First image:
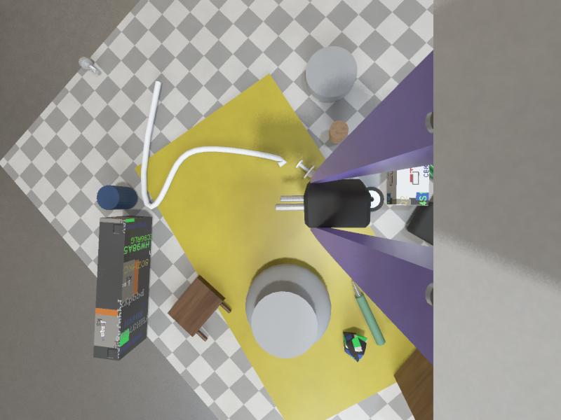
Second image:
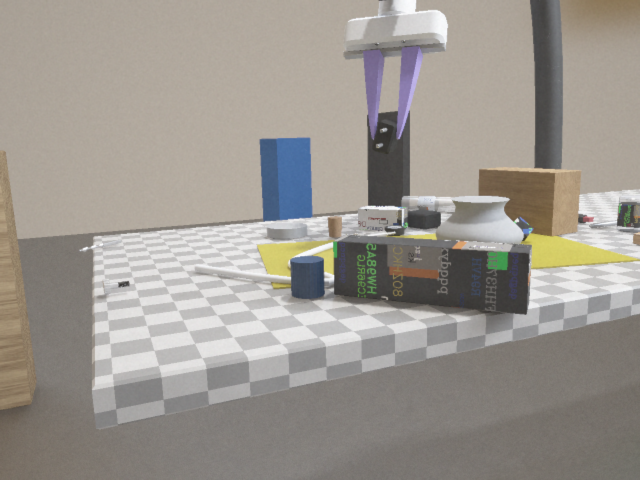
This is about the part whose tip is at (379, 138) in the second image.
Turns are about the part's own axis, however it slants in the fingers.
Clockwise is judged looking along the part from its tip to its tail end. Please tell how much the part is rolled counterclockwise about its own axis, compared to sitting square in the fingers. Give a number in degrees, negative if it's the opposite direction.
-18
